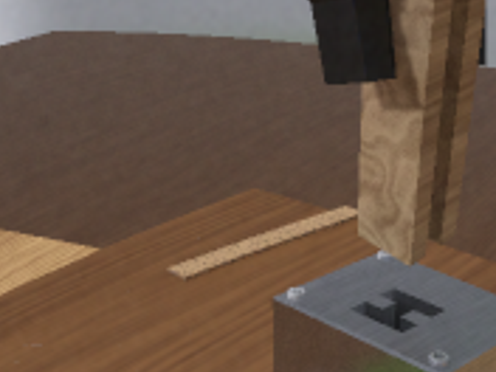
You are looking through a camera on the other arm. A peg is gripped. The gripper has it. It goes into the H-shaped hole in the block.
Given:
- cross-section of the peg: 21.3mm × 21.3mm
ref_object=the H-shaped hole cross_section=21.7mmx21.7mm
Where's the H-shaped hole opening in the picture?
(398, 309)
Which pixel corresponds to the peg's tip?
(406, 234)
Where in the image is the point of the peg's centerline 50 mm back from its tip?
(418, 94)
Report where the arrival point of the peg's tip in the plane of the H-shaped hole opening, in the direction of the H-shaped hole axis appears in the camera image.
(401, 302)
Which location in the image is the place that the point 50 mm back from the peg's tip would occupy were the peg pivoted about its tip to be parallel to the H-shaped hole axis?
(419, 76)
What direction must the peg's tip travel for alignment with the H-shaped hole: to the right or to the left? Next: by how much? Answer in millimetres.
left, 0.9 mm
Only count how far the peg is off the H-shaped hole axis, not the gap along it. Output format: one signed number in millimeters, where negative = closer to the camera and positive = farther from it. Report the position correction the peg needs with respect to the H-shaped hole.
-5.1
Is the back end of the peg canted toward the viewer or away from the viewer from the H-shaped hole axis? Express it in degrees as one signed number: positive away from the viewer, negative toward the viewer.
-17
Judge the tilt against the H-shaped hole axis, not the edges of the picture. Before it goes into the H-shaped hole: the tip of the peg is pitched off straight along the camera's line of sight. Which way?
Away from the lens
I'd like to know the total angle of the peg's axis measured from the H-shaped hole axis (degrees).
17°
